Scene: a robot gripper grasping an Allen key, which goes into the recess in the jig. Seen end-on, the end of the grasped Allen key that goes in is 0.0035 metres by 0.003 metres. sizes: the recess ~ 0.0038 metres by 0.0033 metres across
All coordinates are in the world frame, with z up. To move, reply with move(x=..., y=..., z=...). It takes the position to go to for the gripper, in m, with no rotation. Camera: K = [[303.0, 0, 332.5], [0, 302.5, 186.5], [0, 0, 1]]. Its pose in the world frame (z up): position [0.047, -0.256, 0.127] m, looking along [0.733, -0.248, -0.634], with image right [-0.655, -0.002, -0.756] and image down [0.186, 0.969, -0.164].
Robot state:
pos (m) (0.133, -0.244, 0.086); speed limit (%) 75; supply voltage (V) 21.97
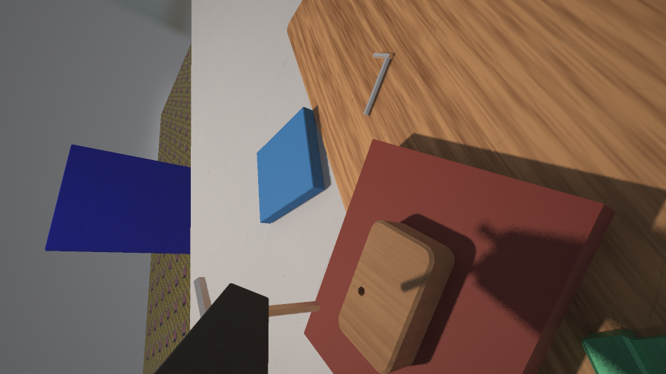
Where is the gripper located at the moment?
(0.133, -0.244, 0.086)
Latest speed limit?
75%
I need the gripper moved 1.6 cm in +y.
move(x=0.133, y=-0.228, z=0.086)
